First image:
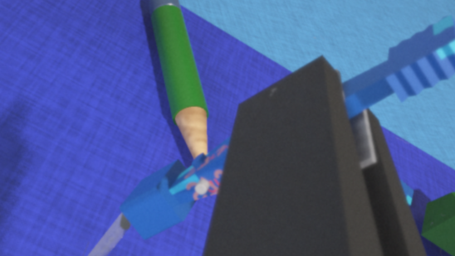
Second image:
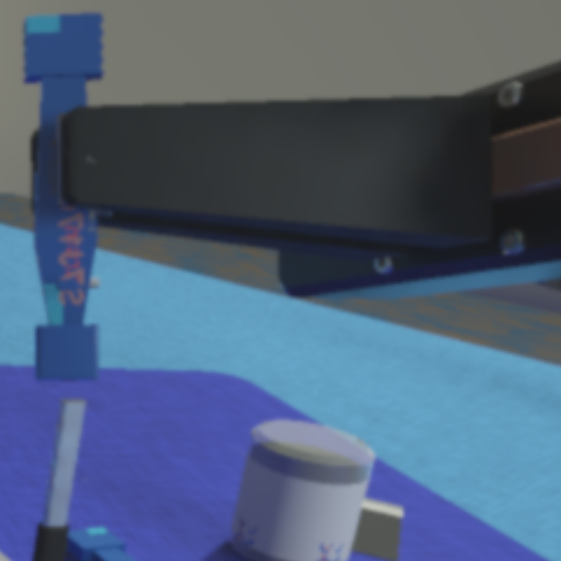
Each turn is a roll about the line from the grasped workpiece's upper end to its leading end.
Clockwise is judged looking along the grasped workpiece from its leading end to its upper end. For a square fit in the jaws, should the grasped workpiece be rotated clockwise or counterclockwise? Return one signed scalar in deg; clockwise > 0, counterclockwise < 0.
21.6
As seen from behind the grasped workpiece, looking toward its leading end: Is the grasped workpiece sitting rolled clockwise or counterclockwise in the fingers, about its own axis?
Clockwise
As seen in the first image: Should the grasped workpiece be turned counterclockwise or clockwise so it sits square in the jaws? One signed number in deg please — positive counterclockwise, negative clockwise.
21.6
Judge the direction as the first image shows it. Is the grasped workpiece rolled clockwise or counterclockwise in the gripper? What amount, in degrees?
Clockwise, 21.6°
